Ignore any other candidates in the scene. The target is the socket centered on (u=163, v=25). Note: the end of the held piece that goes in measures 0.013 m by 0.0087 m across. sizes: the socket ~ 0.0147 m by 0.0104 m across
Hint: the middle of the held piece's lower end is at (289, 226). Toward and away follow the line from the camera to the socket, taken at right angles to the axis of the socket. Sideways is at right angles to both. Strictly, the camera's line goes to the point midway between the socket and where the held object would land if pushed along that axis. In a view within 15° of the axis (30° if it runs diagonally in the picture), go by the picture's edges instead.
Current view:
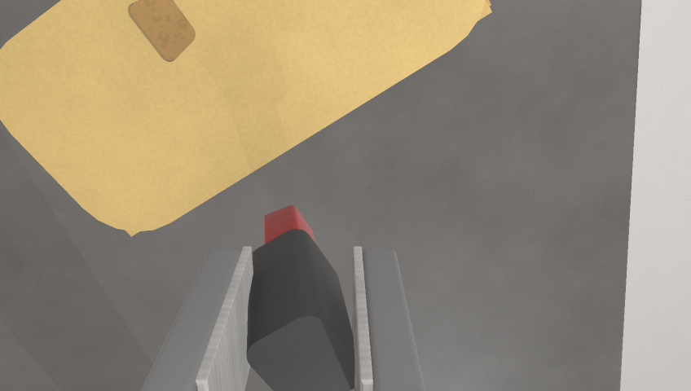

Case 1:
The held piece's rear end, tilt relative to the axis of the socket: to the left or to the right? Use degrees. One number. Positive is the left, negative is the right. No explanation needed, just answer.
-5
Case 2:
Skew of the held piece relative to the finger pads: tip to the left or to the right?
Left
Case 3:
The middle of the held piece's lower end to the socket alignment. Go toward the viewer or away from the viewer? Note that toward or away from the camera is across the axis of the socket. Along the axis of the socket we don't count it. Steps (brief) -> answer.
Tip at (289, 226), socket at (163, 25)
Gap along the axis ≈ 5.8 mm
Pushed straight in, it lands at (291, 216)
Its miss has a component of 113.6 px away from the viewer
Scale that way ≈ 3.77 px/mm
Offset = 113.6 / 3.77 = 30.1 mm
So: Toward
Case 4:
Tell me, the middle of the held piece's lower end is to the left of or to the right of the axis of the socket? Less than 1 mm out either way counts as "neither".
Right
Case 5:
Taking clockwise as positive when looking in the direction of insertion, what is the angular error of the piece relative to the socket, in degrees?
2°
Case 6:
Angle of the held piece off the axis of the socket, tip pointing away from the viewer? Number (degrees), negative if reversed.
3
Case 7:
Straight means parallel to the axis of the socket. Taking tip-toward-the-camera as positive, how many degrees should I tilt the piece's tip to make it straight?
3 degrees
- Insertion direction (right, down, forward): [-0.04, -0.43, 0.90]
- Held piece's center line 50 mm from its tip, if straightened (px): (274, 365)
